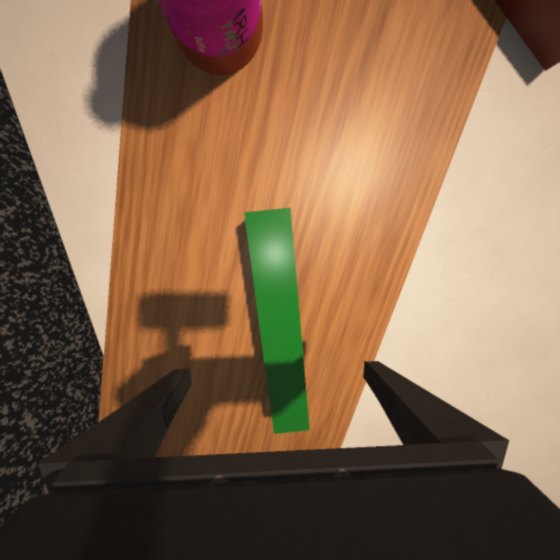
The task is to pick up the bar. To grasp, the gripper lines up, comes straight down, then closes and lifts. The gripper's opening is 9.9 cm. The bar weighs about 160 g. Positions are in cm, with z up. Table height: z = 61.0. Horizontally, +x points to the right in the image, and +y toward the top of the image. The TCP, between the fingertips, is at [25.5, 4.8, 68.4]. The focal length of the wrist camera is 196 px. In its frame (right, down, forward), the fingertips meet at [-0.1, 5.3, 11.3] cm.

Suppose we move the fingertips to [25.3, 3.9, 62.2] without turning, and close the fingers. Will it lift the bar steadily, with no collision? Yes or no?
Yes

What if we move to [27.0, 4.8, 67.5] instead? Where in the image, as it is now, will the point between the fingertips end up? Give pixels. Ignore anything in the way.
[302, 361]

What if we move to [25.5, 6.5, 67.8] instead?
[277, 341]

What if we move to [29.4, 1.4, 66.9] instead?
[335, 400]
